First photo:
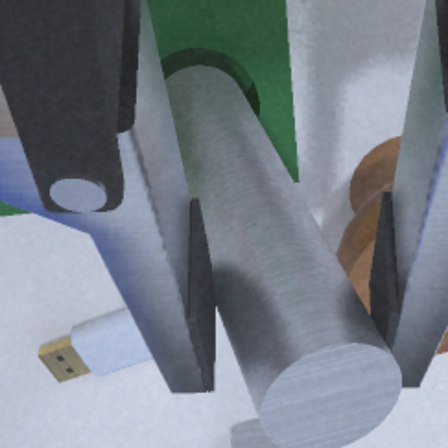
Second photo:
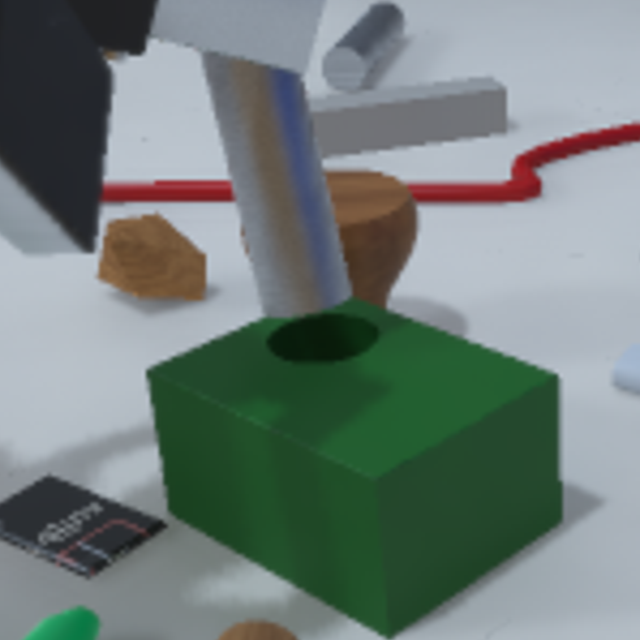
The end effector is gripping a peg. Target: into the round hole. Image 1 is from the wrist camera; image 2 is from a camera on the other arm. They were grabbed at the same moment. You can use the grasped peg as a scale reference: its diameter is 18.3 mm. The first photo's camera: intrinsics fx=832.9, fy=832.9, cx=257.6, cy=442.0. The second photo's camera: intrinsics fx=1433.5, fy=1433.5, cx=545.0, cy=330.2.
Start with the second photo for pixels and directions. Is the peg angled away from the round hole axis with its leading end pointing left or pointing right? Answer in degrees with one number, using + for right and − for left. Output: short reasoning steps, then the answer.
Leading end at (307, 303)
30 mm back along its center line: (273, 158)
If it were straight, that would be at (292, 162)
The difference has a component of 18.8 px left
At about 5.19 px/mm, that's 18.8 / 5.19 = 3.6 mm
Its tail end leans asin(3.6 / 30) = 7° that way, so its leading end points right
Answer: 7
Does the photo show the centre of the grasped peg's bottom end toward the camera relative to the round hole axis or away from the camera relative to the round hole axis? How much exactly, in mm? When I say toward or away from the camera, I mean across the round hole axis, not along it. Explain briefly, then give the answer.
The second photo: leading end at (307, 303), round hole at (323, 338)
The first photo: leading end at (197, 116), round hole at (199, 109)
Let g be the gap along the axis, d the offset away from the second photo's camera, and s the offset to the right in the second photo
s ≈ -2.5 mm
In the second photo it looks 7.4 mm out along the axis: 0.9 g + 0.44 d = 7.4
In the first photo it looks -0.4 mm across the axis (right is positive): 0.87 d - 0.49 s = -0.4
Solving: g = 9.1 mm, d = -1.9 mm
Answer: toward, 1.9 mm
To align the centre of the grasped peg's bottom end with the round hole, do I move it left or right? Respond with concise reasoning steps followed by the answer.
Leading end at (307, 303), round hole at (323, 338)
Gap along the axis ≈ 9.1 mm
Pushed straight in, it lands at (311, 343)
Its miss has a component of 12.1 px left
Scale that way ≈ 4.9 px/mm
Offset = 12.1 / 4.9 = 2.5 mm
Answer: right
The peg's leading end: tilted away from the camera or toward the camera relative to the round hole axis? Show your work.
If it were straight, the peg would be seen about 66° from end-on
It's seen about 76° from end-on
Its tail end leans 76 - 66 = 10° away from the camera, so its leading end points toward the camera
Answer: toward
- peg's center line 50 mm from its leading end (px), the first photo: (272, 275)
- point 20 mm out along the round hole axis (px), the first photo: (199, 162)
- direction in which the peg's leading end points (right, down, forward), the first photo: [-0.26, -0.71, 0.65]
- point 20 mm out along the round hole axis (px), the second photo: (314, 249)
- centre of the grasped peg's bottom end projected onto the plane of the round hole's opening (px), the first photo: (198, 93)
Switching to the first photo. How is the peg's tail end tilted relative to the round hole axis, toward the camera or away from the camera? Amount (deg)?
toward, 1°
